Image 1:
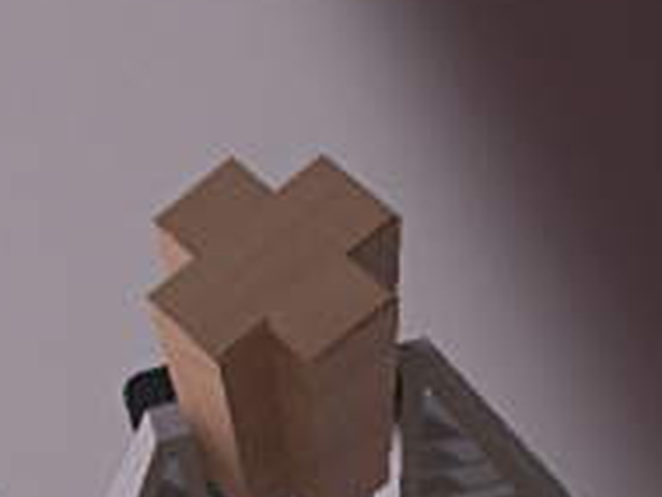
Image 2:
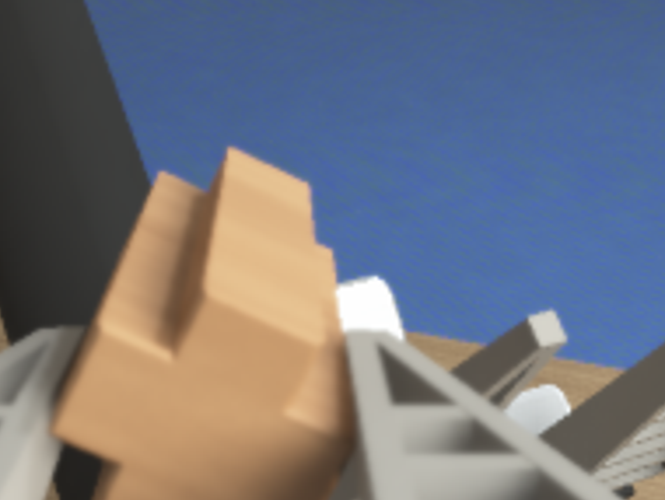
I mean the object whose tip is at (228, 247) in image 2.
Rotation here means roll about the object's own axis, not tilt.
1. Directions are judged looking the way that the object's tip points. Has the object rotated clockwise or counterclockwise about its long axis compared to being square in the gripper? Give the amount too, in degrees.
clockwise, 25.8°
